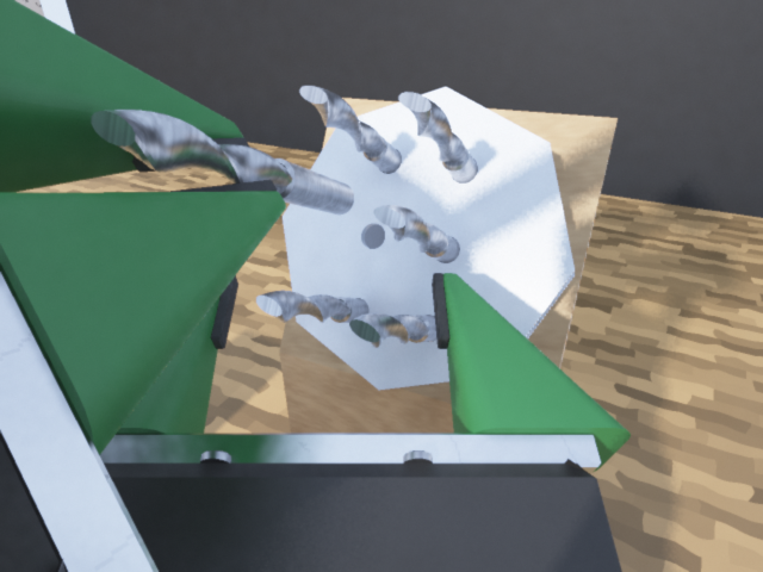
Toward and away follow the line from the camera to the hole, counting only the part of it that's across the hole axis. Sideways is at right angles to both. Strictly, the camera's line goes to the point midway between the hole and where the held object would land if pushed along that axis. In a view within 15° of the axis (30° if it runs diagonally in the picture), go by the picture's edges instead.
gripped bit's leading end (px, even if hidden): (340, 199)
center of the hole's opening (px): (373, 236)
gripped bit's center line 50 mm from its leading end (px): (203, 156)
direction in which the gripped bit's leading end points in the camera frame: [0.36, -0.05, 0.93]
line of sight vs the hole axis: 24°
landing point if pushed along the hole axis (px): (392, 226)
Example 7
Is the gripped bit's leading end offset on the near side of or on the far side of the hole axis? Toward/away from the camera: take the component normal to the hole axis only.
near side
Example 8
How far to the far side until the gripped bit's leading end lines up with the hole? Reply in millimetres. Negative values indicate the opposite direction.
4.5
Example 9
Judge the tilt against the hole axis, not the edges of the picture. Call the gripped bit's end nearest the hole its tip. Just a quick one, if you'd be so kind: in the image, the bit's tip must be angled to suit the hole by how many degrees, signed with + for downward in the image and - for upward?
+5°
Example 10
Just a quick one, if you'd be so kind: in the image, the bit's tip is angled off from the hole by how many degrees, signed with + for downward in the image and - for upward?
-5°
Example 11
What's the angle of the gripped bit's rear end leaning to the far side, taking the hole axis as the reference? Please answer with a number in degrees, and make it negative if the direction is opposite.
-3
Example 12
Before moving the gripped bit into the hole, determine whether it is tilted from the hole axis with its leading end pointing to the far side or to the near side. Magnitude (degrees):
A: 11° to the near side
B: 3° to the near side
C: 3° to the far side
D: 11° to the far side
C
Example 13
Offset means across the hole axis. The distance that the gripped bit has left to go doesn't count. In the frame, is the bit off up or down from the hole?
up
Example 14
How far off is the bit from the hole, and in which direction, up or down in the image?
5.3 mm up
